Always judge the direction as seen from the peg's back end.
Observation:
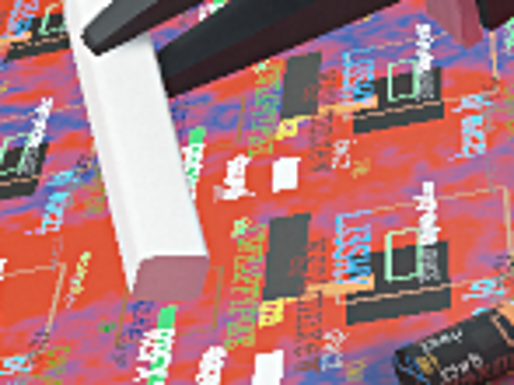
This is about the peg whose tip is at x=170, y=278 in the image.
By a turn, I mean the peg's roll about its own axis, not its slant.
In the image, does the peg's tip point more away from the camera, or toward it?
Toward
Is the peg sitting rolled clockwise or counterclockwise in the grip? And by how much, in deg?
Counterclockwise, 20°
